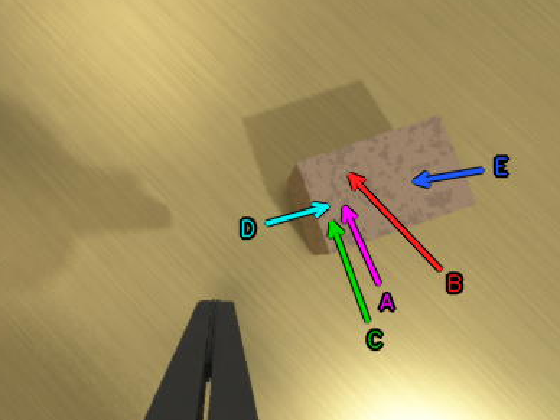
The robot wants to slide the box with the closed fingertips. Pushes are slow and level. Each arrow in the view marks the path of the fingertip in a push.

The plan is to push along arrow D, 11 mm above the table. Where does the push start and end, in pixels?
From (267, 223) to (326, 206)

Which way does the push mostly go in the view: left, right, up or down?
right

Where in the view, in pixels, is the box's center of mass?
(370, 191)

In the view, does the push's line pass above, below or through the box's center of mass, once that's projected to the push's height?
Through it

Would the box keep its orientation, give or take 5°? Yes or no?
Yes
